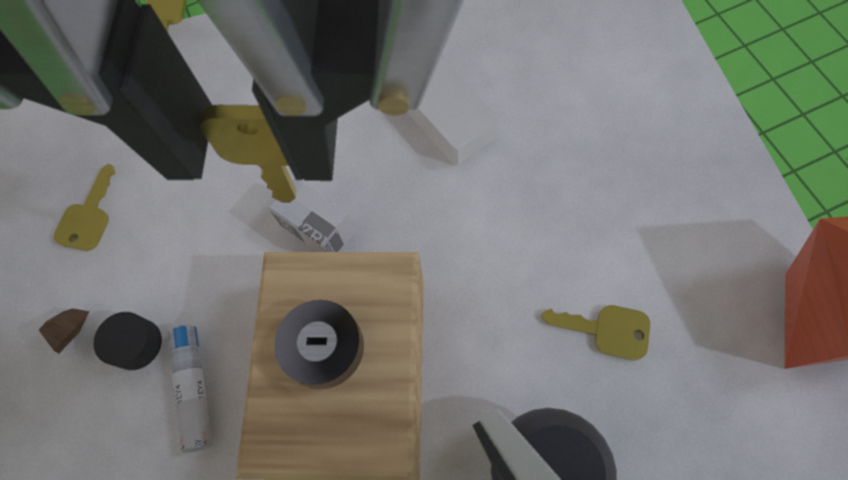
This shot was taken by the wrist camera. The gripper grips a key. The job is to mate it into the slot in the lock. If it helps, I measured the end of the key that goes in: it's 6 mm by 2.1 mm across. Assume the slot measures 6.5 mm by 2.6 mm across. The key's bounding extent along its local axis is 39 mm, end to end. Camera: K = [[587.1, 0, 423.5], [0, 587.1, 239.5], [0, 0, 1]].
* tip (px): [286, 199]
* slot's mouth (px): [316, 341]
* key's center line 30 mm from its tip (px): [255, 136]
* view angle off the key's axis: 28°
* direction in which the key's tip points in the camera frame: [-0.01, 0.36, 0.93]
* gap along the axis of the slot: 43.5 mm
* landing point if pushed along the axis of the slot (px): [323, 257]
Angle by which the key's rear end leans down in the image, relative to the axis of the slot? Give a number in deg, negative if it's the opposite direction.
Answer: 0
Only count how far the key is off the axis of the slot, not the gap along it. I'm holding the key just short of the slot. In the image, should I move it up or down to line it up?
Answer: down
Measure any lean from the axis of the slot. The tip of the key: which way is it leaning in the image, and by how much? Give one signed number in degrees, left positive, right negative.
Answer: 3°
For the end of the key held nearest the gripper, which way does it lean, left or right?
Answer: right
